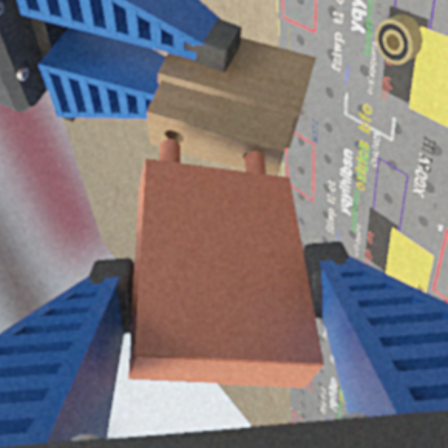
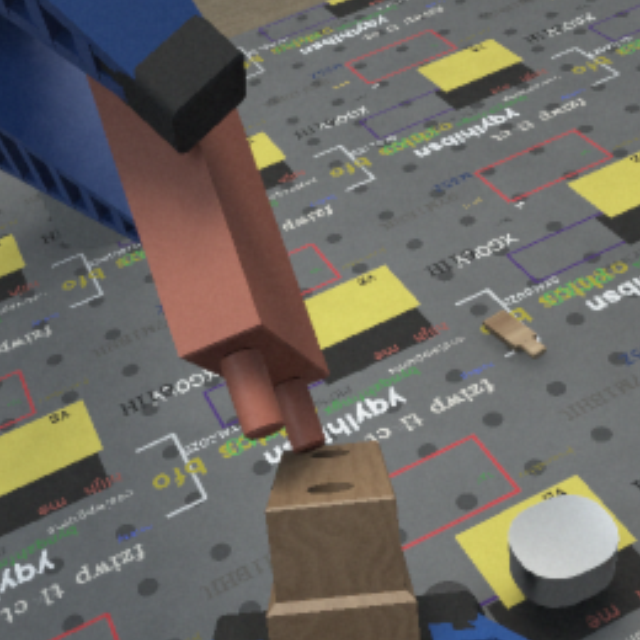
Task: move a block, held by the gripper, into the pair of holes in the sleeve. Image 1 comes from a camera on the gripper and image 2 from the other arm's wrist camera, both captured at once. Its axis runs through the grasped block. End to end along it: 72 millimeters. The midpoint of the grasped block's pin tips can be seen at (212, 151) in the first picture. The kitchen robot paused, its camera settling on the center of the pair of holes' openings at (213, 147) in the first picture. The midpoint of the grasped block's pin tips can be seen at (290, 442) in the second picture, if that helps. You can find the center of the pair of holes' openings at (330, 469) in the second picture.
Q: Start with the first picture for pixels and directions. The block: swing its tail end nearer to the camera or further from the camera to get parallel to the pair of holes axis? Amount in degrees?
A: 17° further

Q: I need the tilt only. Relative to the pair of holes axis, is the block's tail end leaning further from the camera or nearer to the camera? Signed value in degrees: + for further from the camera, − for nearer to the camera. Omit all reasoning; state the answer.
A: -17

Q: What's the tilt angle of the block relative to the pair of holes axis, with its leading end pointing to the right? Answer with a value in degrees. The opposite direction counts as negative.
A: -17

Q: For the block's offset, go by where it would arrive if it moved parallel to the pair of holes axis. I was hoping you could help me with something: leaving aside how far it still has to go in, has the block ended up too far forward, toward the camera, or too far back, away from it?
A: forward

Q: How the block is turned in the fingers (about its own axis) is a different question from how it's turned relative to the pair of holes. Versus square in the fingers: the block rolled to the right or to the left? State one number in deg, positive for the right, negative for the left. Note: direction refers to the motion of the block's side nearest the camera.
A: 17

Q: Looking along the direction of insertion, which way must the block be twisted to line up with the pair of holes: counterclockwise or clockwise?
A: counterclockwise

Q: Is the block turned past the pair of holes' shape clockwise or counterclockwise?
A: clockwise
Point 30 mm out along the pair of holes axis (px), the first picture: (184, 226)
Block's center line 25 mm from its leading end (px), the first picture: (216, 212)
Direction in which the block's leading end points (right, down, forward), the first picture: [-0.06, -0.73, 0.68]
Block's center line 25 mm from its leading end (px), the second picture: (242, 302)
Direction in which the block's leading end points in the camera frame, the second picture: [0.32, 0.94, -0.11]
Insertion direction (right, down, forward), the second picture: [0.10, 0.97, 0.23]
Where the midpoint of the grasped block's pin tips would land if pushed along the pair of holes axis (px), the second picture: (293, 471)
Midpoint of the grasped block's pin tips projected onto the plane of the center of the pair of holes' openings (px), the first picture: (217, 138)

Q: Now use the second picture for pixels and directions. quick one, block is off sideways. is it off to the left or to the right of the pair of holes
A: to the left
